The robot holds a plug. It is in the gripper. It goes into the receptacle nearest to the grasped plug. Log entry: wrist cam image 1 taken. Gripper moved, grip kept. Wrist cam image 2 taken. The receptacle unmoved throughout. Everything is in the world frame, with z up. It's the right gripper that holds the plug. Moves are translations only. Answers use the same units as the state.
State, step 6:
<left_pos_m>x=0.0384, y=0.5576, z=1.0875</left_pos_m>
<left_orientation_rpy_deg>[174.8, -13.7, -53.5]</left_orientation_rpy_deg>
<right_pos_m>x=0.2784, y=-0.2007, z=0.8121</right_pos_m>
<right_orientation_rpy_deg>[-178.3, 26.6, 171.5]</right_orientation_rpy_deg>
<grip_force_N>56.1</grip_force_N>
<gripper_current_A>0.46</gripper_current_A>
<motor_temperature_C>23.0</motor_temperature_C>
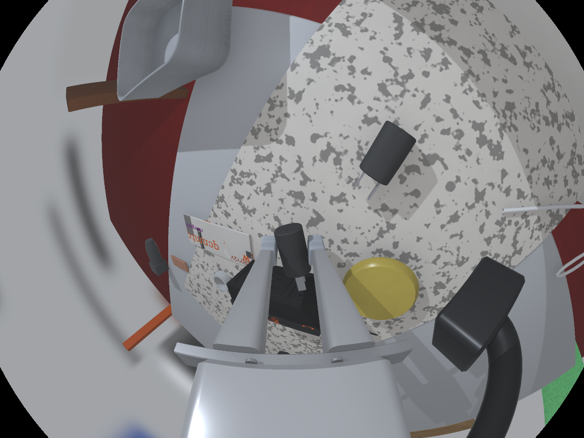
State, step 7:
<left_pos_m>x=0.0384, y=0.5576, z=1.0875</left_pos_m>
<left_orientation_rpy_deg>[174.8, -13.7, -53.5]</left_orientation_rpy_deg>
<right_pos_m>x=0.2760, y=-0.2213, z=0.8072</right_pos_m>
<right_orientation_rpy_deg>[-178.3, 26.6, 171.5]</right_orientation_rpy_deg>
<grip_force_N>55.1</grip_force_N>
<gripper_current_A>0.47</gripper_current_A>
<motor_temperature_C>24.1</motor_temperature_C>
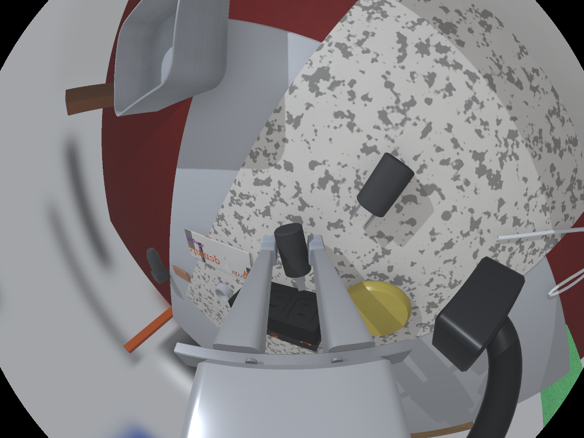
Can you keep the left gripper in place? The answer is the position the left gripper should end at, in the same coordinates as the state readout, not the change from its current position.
x=0.0384, y=0.5576, z=1.0875

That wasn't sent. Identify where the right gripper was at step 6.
x=0.2784, y=-0.2007, z=0.8121

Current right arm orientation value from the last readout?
[-178.3, 26.6, 171.5]
